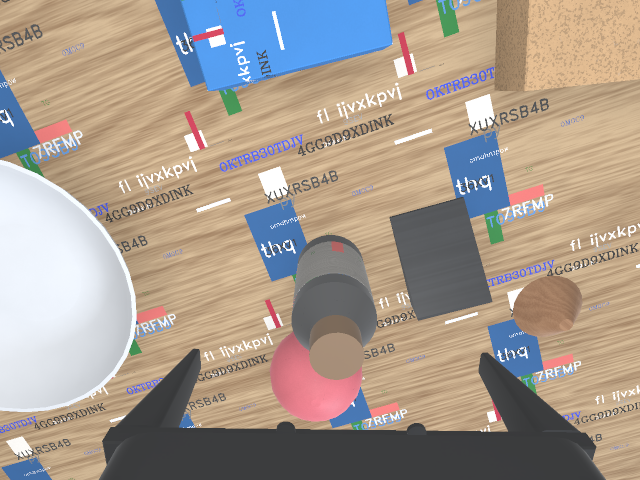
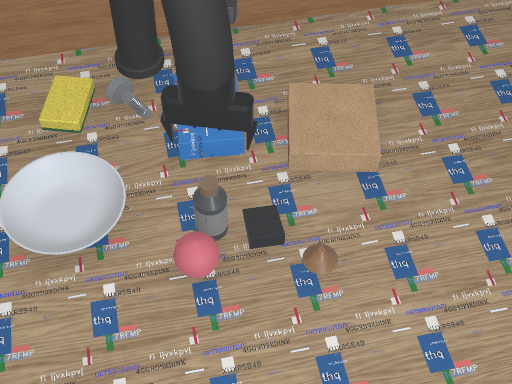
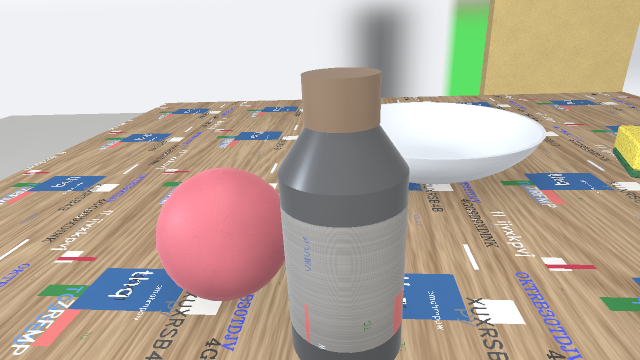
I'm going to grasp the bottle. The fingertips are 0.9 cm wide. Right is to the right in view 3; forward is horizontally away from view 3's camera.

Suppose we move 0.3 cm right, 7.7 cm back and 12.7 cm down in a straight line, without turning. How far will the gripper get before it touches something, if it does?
All the way
